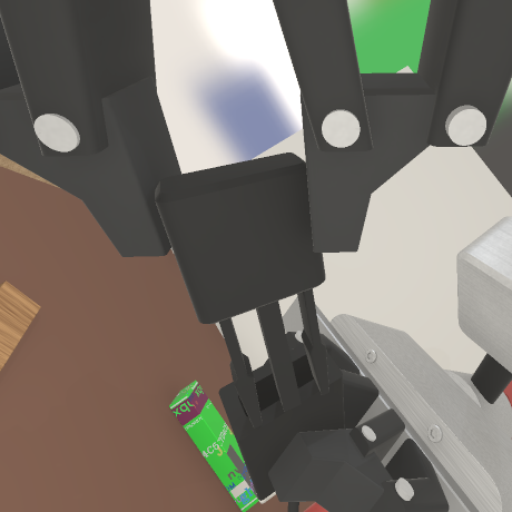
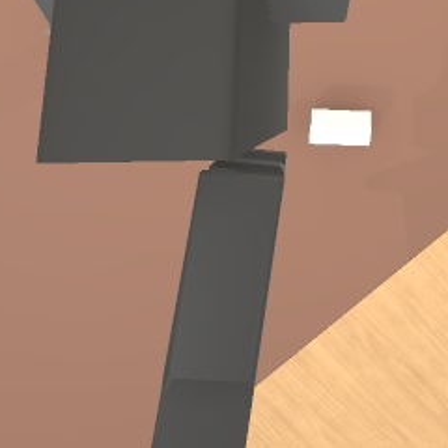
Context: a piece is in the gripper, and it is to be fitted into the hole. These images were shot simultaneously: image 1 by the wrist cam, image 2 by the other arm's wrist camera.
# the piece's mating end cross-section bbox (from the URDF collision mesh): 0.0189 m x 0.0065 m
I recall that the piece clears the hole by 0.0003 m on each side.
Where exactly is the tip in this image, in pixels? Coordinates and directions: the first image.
(289, 397)

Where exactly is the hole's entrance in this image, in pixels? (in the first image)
(282, 382)

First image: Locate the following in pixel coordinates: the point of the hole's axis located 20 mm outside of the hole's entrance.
(270, 325)

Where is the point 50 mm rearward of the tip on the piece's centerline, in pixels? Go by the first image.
(238, 190)

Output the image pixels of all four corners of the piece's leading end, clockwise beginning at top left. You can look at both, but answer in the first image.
(247, 403), (319, 370), (329, 392), (253, 428)

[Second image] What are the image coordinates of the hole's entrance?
(190, 142)

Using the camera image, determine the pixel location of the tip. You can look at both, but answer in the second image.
(249, 161)

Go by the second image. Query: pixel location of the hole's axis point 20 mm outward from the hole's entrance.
(175, 397)

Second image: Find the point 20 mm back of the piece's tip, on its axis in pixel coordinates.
(209, 415)

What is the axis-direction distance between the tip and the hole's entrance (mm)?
1.7 mm

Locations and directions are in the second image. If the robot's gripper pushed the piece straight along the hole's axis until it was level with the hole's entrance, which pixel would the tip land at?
(250, 140)

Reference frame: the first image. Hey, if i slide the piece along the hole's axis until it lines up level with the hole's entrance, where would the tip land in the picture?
(289, 401)

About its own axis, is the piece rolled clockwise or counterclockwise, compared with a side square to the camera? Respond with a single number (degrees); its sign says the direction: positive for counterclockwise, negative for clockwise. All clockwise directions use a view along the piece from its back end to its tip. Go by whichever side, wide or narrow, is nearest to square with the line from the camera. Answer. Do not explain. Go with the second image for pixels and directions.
3

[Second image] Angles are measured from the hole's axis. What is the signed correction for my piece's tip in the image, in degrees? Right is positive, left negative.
-7°

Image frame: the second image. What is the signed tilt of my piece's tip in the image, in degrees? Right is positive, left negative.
7°

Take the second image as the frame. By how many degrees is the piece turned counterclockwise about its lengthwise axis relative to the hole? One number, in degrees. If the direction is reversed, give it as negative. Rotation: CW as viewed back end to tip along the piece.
-8

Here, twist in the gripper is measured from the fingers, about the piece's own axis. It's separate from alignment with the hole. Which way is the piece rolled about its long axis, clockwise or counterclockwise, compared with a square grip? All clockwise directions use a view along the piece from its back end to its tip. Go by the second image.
counterclockwise

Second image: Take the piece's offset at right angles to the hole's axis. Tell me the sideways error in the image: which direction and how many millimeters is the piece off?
Right, 5.2 mm

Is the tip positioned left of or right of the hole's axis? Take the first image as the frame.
right

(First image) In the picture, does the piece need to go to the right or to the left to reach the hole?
It needs to go to the left.
